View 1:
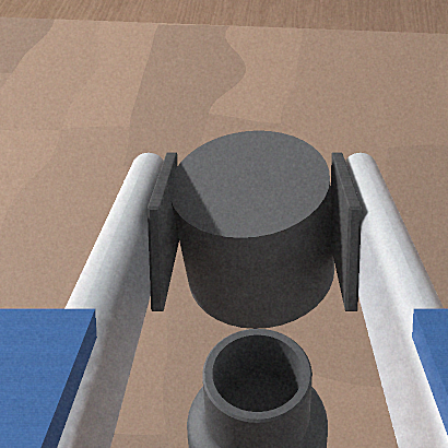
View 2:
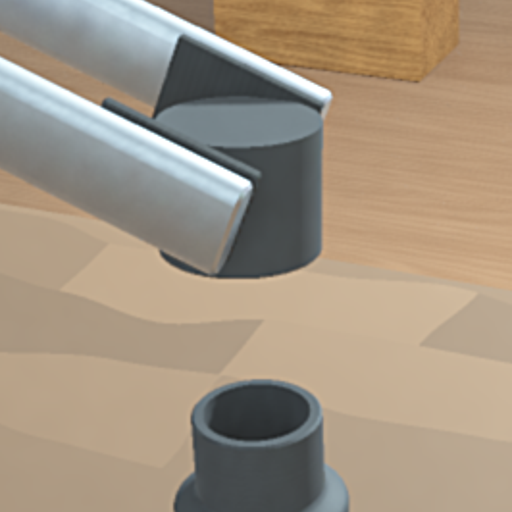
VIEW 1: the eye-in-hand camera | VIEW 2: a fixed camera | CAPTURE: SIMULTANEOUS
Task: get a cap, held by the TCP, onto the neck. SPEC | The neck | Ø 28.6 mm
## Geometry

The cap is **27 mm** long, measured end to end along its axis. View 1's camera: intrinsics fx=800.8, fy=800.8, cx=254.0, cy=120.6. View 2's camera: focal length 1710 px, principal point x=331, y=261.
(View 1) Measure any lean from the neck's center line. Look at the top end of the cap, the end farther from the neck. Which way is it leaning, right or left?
Left
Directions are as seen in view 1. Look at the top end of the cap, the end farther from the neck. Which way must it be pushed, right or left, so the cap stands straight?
Right
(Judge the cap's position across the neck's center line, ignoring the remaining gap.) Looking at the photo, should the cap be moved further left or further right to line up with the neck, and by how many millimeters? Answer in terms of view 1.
Further left, 1 mm
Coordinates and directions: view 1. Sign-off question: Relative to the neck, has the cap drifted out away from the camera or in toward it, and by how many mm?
In toward the camera, 1 mm
